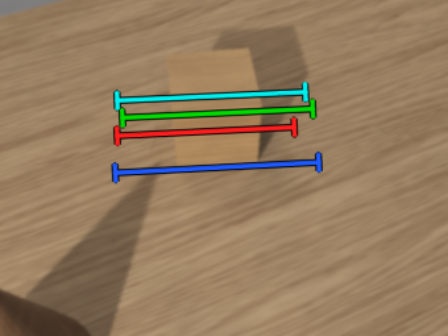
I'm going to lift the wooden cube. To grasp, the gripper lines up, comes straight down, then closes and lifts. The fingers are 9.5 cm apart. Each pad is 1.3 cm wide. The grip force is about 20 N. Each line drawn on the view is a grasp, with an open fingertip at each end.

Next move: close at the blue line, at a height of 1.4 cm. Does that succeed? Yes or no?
No
